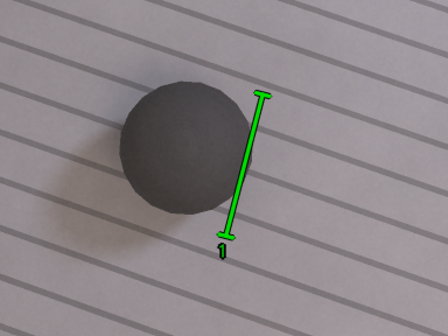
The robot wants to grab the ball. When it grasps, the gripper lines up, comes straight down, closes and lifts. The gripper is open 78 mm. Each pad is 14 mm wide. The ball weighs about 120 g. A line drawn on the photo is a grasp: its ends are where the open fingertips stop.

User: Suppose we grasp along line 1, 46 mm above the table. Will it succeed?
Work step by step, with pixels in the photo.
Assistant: Open fingertips: (226, 236) and (262, 94)
Way in: clear.
The fingers overlap it by 16 mm from their tips.
They only catch its edge, so the first finger pushes it aside.
Answer: No.
